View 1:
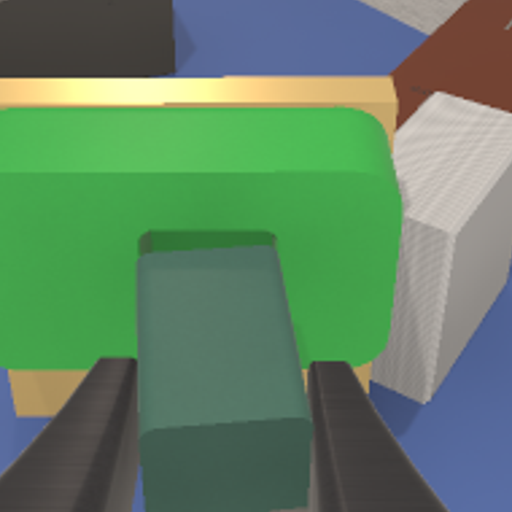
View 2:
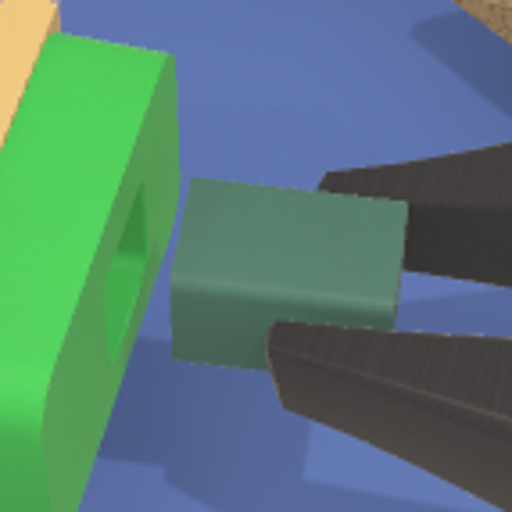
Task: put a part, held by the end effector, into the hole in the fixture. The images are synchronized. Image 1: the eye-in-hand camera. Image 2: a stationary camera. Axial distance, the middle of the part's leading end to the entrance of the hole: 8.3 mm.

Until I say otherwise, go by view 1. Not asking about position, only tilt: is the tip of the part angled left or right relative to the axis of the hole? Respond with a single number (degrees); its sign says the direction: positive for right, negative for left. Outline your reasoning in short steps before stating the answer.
Tip at (208, 302)
30 mm back along its center line: (227, 474)
If it were straight, that would be at (202, 475)
The difference has a component of 24.7 px right
At about 8.41 px/mm, that's 24.7 / 8.41 = 2.9 mm
Its back end leans asin(2.9 / 30) = 6° that way, so its tip points left
Final answer: -6
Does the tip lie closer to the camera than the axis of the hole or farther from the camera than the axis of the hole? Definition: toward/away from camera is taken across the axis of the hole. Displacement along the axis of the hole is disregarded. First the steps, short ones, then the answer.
View 1: tip at (208, 302), hole at (209, 284)
View 2: tip at (182, 269), hole at (126, 274)
Let g be the gap along the axis, d the offset away from view 1's camera, and s the offset to the right in view 1
s ≈ 0.1 mm
In view 1 it looks 2.7 mm out along the axis: 0.66 g + 0.75 d = 2.7
In view 2 it looks 7.6 mm out along the axis: 0.98 g + 0.15 d + 0.12 s = 7.6
Solving: g = 8.3 mm, d = -3.7 mm
Final answer: Closer
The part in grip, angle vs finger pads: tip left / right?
Left
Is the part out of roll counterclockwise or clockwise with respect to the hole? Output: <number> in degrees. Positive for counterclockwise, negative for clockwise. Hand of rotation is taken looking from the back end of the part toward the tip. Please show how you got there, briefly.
Across its tip, its midline runs from (138, 307) to (278, 297)
Matched to the hole, that would run from (138, 307) to (278, 297)
So it's rolled about 0°
Final answer: 0
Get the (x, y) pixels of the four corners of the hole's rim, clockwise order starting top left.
(138, 232), (276, 231), (274, 331), (146, 332)
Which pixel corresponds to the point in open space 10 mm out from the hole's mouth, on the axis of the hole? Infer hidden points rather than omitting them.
(207, 330)
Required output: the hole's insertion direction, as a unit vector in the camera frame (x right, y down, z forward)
[-0.01, -0.57, 0.82]
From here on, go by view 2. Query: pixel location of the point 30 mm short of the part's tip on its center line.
(392, 294)
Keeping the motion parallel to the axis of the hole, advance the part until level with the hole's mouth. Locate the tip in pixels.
(126, 257)
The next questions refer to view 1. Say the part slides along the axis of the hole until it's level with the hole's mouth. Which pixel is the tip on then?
(210, 265)
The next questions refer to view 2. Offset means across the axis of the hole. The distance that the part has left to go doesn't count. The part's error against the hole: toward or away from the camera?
Toward
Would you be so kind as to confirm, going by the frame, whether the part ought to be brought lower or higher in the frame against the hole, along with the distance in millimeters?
Lower, 2.4 mm
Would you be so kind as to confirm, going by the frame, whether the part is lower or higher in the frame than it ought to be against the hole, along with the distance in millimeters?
Higher, 2.4 mm
